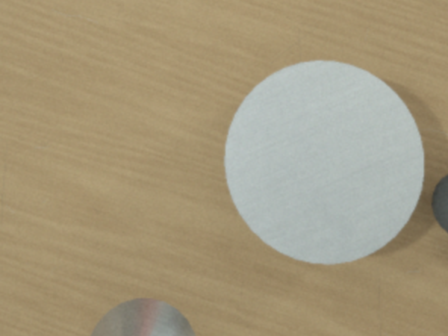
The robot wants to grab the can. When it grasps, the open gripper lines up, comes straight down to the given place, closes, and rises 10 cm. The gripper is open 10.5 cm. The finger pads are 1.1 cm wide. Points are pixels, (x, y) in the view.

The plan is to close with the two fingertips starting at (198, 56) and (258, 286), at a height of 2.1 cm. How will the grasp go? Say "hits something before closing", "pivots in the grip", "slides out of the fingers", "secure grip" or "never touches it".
slides out of the fingers
